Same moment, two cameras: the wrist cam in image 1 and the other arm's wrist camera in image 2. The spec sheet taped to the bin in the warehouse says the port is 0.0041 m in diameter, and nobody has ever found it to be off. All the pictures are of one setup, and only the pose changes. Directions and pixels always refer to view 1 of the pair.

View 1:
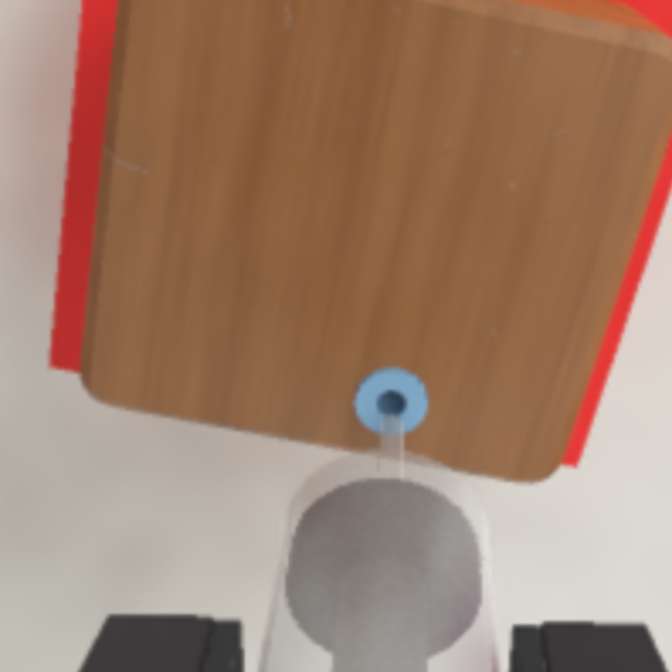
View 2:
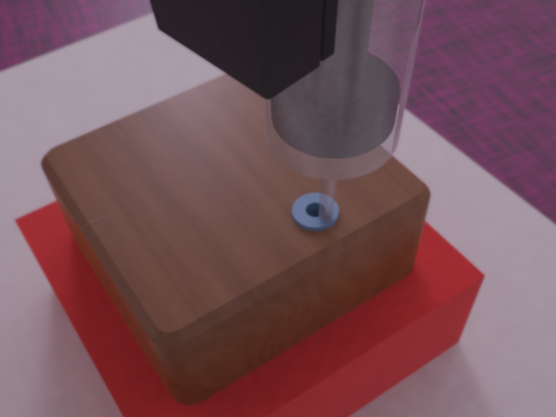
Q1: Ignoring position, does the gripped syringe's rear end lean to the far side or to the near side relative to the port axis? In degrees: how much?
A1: far side, 2°
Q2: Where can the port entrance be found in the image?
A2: (391, 404)

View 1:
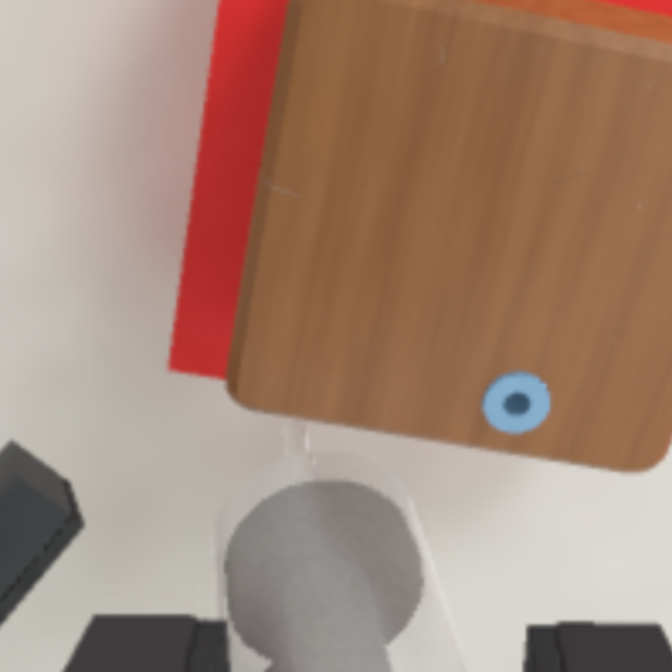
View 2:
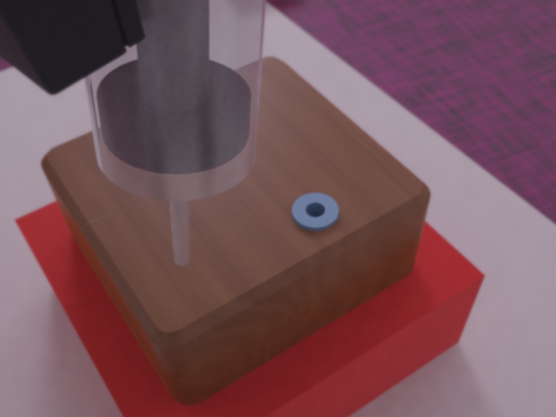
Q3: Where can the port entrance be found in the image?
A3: (517, 404)

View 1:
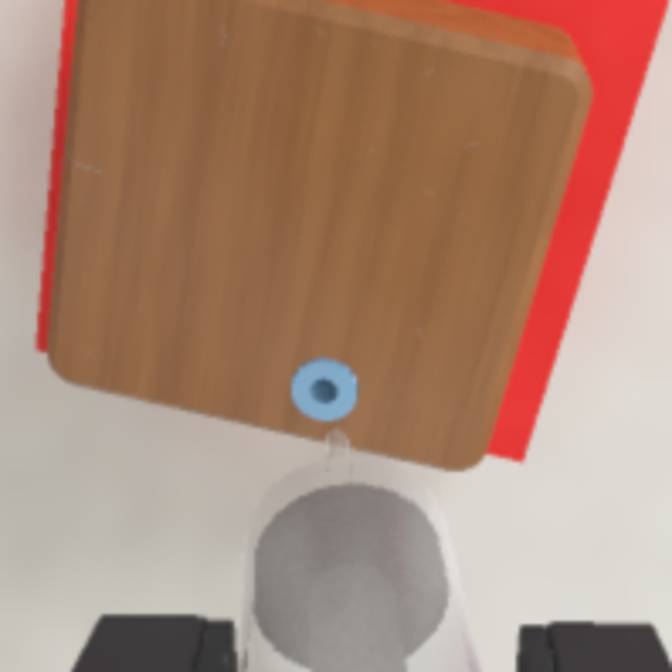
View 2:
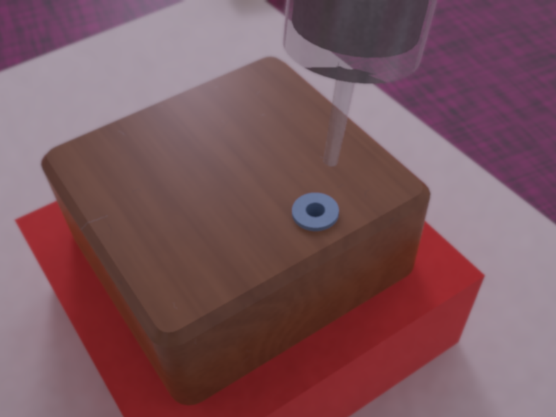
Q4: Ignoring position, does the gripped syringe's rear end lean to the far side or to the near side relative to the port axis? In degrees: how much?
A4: near side, 3°
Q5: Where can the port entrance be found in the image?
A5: (324, 391)

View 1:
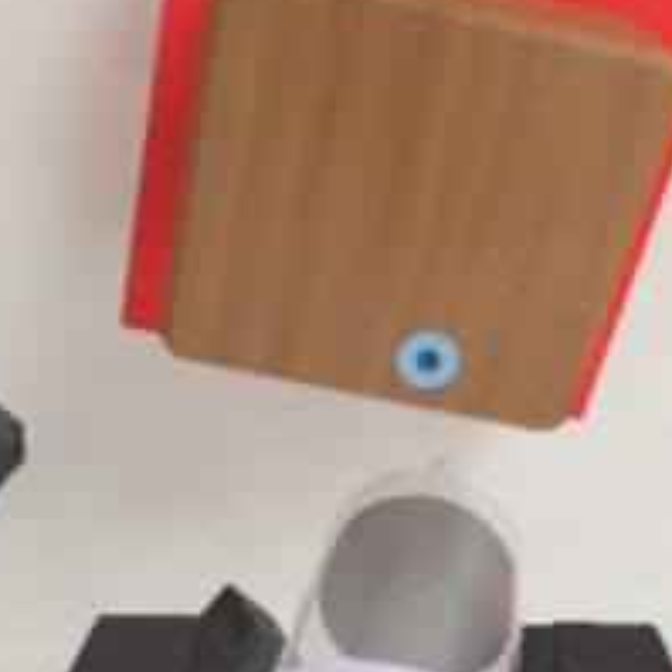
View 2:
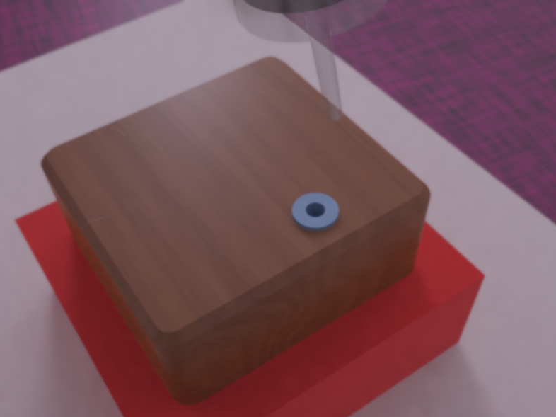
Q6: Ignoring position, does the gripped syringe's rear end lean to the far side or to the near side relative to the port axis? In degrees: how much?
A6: near side, 7°
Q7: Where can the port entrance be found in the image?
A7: (427, 360)

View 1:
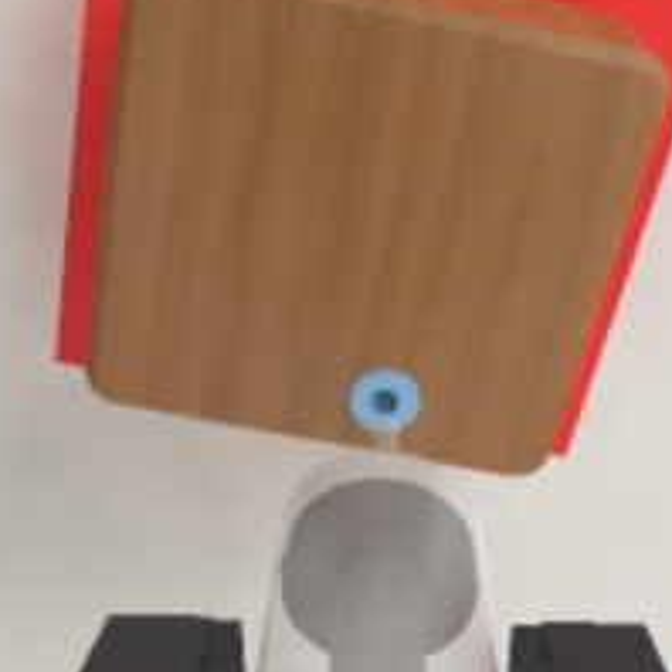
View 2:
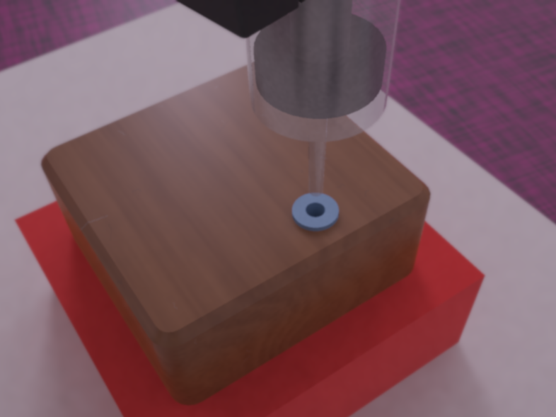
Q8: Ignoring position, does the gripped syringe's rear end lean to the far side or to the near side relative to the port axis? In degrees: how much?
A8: 0°
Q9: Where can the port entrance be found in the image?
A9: (384, 402)

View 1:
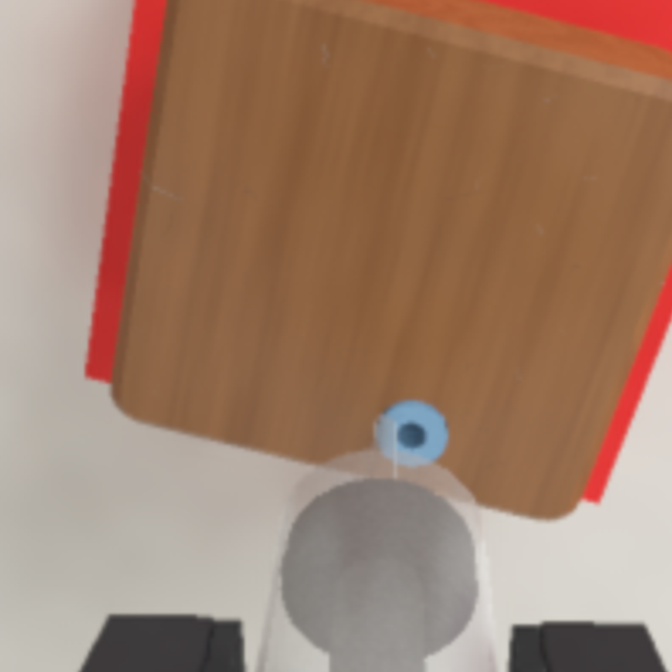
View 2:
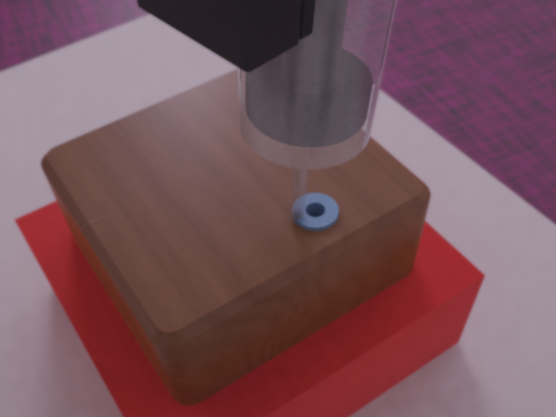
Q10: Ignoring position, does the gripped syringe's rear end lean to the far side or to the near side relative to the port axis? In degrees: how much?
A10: far side, 2°
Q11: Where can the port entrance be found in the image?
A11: (411, 436)
